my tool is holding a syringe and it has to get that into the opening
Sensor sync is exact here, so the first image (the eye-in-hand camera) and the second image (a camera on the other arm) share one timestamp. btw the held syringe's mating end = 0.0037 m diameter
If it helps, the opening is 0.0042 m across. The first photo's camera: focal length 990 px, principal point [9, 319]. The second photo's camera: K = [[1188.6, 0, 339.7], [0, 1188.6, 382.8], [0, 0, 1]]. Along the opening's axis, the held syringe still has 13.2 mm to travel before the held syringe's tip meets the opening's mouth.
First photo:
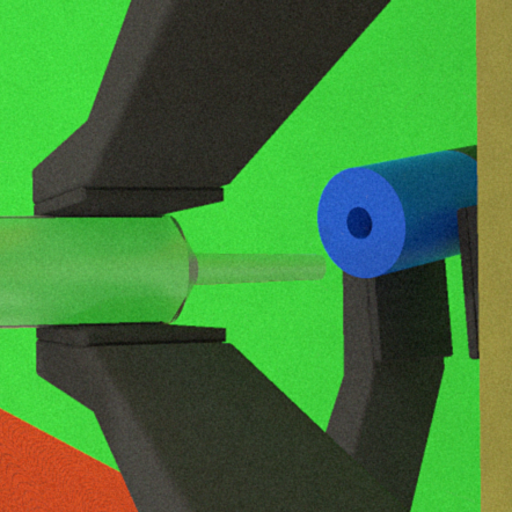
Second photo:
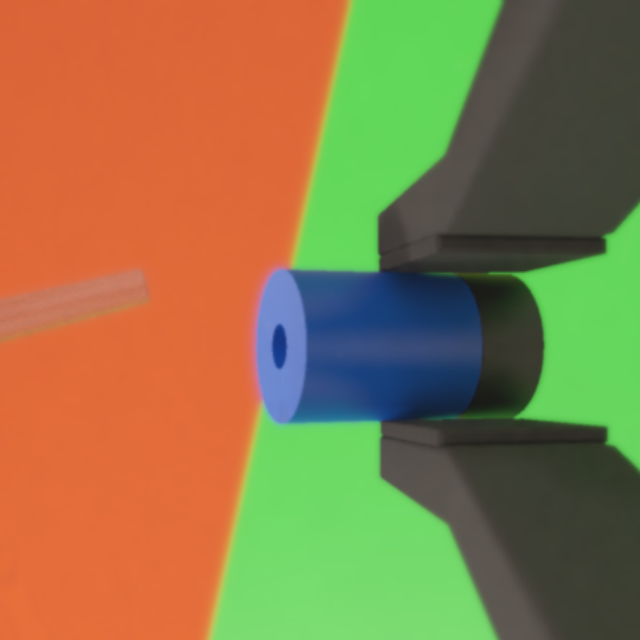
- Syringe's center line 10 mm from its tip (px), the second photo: [28, 313]
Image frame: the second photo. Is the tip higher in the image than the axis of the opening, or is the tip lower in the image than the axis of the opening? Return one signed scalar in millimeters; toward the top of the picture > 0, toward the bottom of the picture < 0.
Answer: 5.3
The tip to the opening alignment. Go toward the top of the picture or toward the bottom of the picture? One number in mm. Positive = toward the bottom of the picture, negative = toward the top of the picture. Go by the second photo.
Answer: 5.3
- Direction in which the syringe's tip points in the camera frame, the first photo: [0.97, -0.03, 0.22]
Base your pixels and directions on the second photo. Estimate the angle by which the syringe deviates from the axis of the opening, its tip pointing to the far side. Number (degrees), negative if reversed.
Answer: -10.4
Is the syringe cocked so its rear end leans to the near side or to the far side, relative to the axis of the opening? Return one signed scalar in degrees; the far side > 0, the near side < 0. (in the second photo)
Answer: 10.4
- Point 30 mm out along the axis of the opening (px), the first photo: [174, 264]
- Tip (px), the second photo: [146, 285]
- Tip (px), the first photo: [319, 267]
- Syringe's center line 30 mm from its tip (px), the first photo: [75, 271]
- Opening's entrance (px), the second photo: [279, 346]
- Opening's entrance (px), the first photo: [359, 223]
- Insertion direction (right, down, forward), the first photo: [0.87, -0.20, 0.45]
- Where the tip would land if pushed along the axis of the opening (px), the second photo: [293, 288]
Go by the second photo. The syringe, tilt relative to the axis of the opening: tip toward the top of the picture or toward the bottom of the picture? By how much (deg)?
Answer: Up, 14.6 deg
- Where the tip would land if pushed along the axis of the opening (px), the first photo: [396, 247]
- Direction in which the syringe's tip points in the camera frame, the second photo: [0.95, -0.25, 0.18]
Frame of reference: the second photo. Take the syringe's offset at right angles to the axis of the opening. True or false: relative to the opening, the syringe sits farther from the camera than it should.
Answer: False
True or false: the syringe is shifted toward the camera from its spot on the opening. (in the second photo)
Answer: True
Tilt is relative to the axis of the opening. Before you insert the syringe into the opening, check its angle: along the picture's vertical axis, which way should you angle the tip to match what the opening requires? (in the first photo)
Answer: Up
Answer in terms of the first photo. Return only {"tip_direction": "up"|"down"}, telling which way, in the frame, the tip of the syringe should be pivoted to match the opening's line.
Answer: {"tip_direction": "up"}
